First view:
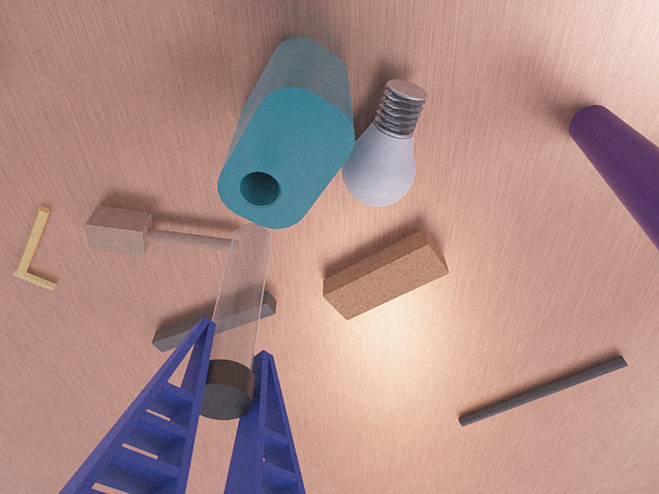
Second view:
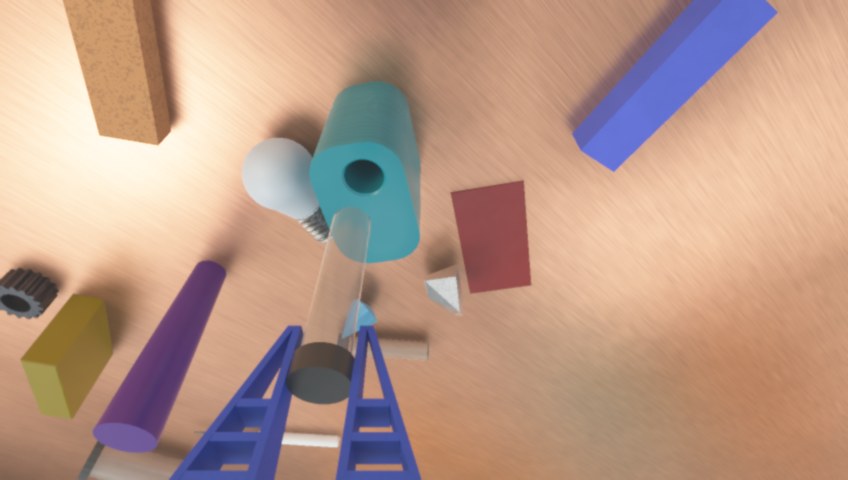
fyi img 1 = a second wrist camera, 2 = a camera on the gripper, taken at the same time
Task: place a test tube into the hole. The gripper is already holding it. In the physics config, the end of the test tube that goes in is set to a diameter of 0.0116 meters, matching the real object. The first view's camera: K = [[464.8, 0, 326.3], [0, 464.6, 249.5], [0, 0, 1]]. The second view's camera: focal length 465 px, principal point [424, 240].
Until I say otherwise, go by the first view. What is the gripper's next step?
It's lined up and straight, so slide it straight in.
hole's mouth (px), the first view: [259, 190]
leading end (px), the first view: [252, 236]
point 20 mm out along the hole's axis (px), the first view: [252, 224]
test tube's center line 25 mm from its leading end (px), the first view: [241, 294]
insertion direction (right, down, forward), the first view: [0.00, -0.64, 0.77]
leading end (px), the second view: [352, 220]
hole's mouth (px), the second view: [364, 178]
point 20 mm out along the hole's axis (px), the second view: [357, 212]
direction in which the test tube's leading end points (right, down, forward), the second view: [0.00, -0.64, 0.77]
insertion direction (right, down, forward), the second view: [0.00, -0.64, 0.77]
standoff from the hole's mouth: 24.9 mm
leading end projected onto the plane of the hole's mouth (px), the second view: [360, 177]
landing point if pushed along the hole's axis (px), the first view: [261, 192]
